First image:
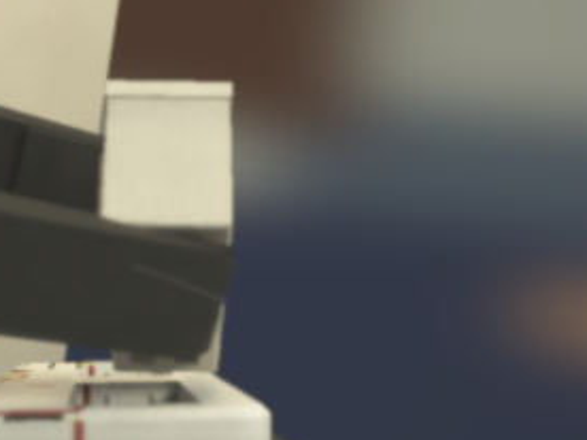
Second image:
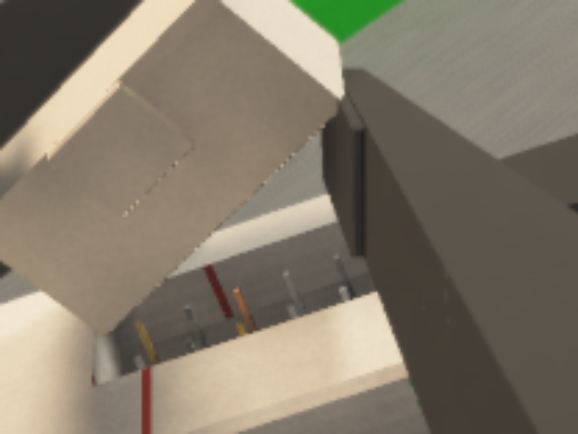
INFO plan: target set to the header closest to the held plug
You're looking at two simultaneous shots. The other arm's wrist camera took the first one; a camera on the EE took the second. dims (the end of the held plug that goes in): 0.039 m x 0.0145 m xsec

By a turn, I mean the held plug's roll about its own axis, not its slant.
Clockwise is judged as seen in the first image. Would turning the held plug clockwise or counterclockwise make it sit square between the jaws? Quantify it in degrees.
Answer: 5° clockwise

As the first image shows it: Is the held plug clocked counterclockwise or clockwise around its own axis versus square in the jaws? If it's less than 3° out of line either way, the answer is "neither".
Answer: Counterclockwise

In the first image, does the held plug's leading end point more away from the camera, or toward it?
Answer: Toward

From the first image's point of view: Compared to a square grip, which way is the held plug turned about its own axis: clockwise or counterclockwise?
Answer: Counterclockwise
